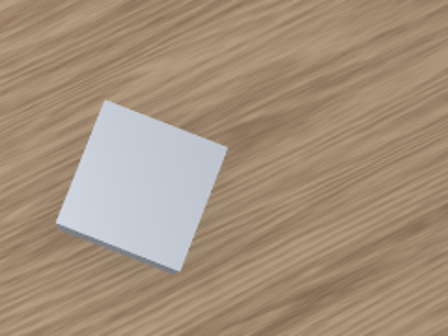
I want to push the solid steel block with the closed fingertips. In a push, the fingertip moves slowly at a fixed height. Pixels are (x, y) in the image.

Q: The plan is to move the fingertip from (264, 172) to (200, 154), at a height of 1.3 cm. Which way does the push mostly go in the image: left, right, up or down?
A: left

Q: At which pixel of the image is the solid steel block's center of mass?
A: (140, 189)

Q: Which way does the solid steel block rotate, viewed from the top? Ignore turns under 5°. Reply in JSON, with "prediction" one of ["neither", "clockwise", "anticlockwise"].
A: {"prediction": "anticlockwise"}
